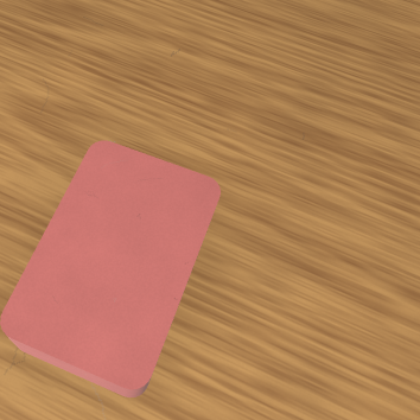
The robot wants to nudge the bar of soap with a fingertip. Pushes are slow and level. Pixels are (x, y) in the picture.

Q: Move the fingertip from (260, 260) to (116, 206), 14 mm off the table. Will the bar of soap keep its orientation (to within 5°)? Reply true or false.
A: false
